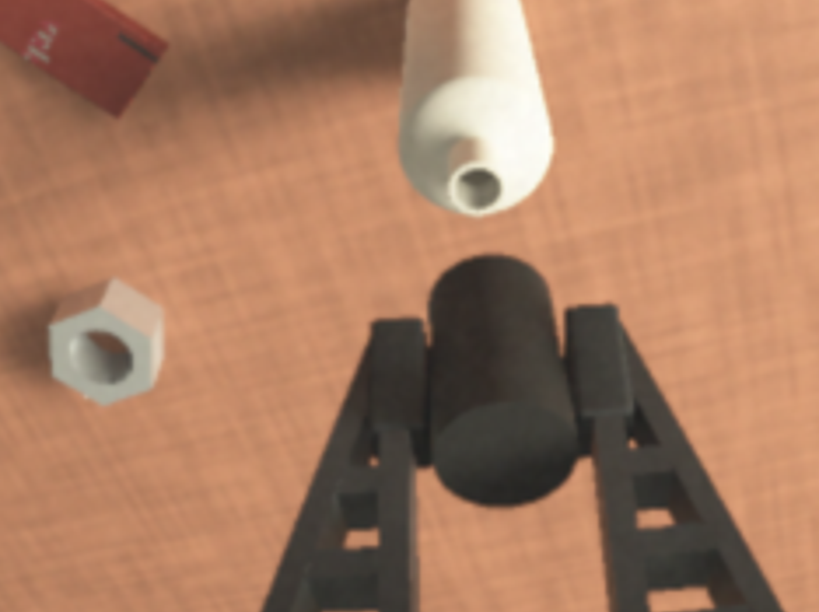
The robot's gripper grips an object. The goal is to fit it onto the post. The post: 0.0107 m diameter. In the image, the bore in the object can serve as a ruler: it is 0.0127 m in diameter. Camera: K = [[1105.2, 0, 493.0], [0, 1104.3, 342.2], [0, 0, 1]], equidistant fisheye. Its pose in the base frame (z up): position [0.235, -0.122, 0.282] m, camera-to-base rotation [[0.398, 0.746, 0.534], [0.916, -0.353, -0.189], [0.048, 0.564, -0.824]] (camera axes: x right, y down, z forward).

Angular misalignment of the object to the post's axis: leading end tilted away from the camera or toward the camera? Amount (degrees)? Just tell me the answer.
toward, 3.5 degrees

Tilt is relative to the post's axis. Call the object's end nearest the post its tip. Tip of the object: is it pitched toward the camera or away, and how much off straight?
Toward, 3.5°

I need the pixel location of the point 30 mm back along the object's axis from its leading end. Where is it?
(505, 457)

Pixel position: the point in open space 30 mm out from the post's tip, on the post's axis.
(484, 274)

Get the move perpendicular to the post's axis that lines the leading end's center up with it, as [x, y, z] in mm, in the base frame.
[7.8, -3.2, 0.0]

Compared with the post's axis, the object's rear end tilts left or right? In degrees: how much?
right, 0.7 degrees

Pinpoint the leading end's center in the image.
(489, 304)

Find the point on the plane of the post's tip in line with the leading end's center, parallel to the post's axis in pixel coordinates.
(476, 146)

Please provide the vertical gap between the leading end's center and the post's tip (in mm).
52.3 mm

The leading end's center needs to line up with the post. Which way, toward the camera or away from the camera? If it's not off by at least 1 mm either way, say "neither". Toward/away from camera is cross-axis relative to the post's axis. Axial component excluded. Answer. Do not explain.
away

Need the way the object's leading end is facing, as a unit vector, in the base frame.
[-0.06, 0.01, -1.00]

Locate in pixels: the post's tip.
(477, 189)

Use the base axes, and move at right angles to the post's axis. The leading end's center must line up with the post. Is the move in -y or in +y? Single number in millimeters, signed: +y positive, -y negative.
-3.2

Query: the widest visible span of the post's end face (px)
59 px

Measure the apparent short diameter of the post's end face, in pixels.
52 px

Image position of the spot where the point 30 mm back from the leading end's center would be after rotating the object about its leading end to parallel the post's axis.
(501, 445)
